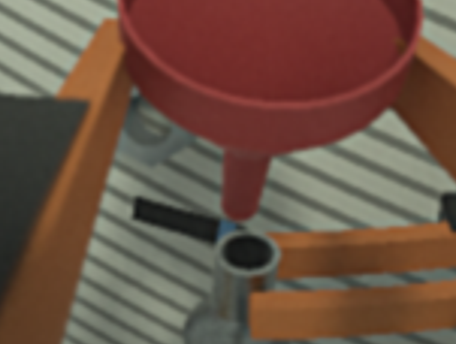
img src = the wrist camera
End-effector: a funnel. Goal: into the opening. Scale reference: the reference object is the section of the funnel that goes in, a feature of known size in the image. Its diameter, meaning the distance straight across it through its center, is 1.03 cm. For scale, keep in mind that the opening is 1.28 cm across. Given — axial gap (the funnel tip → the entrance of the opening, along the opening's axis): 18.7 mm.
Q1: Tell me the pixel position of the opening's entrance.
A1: (247, 252)
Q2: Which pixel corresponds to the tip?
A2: (239, 206)
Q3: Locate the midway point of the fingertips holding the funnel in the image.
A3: (256, 54)
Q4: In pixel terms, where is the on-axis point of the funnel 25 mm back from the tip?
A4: (250, 139)
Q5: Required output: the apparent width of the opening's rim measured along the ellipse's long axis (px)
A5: 53
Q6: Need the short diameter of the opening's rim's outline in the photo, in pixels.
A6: 36
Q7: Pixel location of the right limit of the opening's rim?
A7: (274, 254)
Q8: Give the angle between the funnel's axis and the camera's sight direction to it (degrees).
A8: 32
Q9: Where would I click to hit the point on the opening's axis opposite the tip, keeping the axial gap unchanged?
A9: (254, 195)
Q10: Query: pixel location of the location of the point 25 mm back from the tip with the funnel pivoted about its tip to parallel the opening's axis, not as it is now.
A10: (247, 114)
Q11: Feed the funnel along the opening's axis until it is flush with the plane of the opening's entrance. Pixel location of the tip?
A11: (233, 262)
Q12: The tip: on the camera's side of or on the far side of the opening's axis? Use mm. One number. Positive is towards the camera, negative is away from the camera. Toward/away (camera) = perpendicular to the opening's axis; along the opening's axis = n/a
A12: 4
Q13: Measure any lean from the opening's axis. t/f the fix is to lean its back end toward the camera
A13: false
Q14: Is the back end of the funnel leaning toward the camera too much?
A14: Yes
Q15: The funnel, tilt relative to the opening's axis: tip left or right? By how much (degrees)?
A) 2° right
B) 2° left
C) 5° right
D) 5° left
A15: B
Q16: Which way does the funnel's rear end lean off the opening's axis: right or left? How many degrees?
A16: 2° right
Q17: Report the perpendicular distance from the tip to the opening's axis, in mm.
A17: 5
